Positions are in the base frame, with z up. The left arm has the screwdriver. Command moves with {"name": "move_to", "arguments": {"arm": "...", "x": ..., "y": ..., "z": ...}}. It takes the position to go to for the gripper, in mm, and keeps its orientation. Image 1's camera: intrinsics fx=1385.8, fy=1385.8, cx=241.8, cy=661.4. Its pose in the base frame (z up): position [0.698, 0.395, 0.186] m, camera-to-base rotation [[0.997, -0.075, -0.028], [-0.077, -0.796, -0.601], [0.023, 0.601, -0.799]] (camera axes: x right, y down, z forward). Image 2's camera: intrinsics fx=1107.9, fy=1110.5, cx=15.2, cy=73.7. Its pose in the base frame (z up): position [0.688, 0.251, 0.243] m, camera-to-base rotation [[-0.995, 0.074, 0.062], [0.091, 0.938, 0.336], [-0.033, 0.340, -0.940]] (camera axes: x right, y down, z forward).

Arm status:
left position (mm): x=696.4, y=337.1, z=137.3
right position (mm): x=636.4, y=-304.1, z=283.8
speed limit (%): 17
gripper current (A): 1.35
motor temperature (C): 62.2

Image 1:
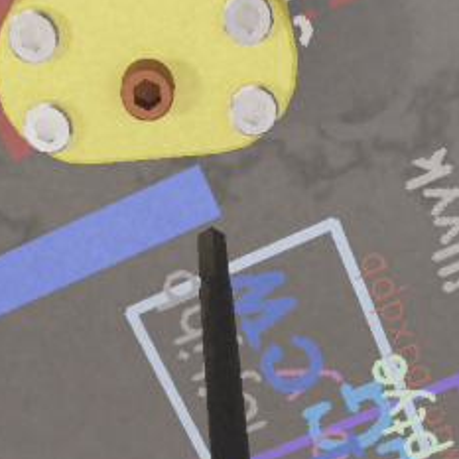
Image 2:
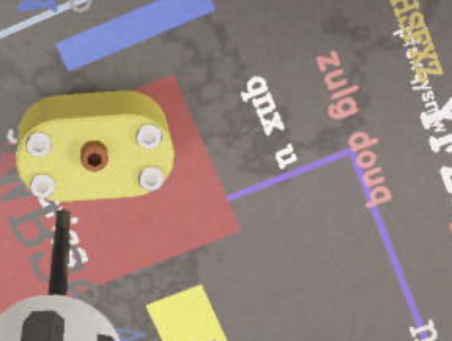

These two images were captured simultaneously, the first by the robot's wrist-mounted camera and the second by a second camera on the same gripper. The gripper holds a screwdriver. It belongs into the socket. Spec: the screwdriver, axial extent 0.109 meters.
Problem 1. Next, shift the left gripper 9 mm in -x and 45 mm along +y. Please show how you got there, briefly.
Now at x=696.4, y=337.1, z=137.3
Move by x=-9.0, y=45.0, z=0.0
x: 696.4 - 9.0 = 687.4
y: 337.1 + 45.0 = 382.1
z: 137.3 + 0.0 = 137.3
So: {"name": "move_to", "arguments": {"arm": "left", "x": 687.4, "y": 382.1, "z": 137.3}}
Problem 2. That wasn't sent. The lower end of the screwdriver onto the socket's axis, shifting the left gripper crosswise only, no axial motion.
{"name": "move_to", "arguments": {"arm": "left", "x": 689.6, "y": 342.0, "z": 137.3}}
